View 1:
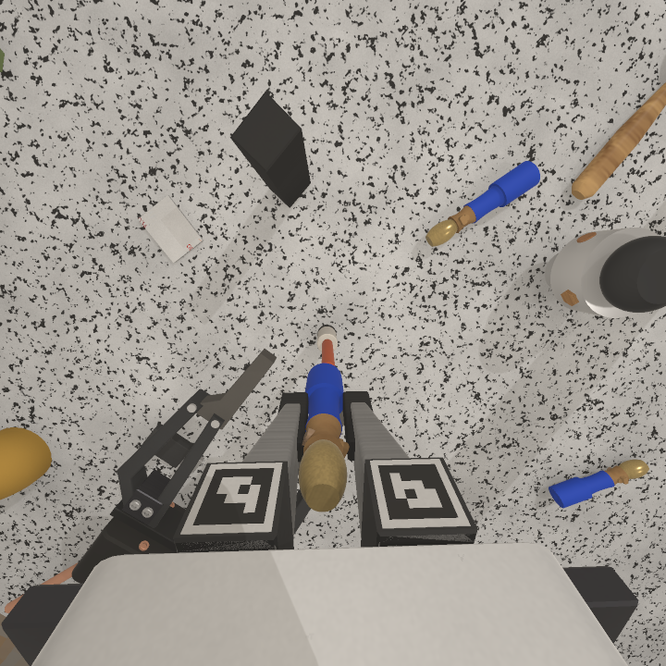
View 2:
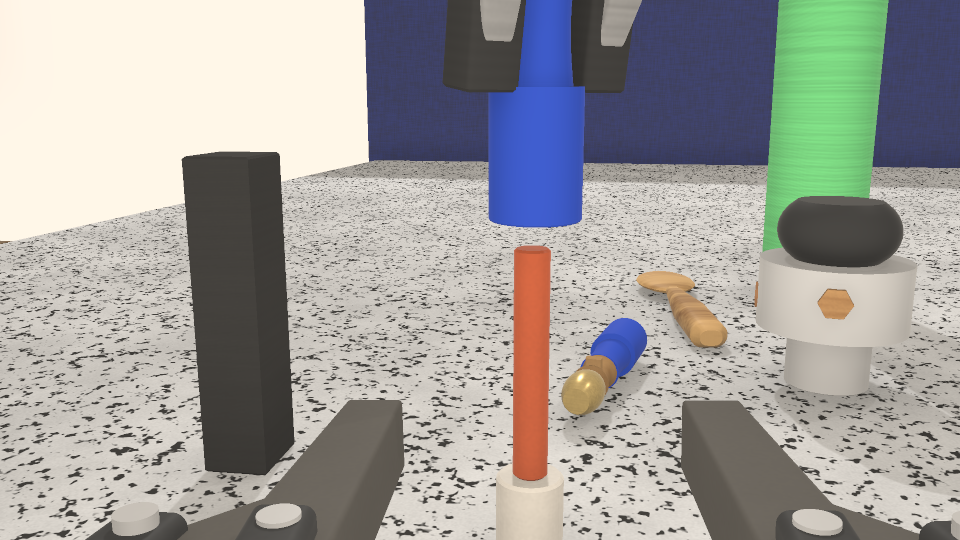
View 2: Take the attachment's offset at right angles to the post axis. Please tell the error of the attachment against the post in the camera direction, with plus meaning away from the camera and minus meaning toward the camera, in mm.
-3 mm
